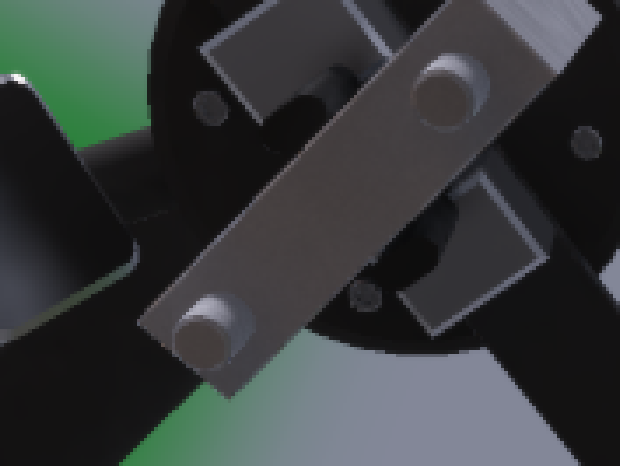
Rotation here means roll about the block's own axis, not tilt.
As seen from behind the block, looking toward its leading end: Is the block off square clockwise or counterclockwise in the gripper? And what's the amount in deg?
10° clockwise
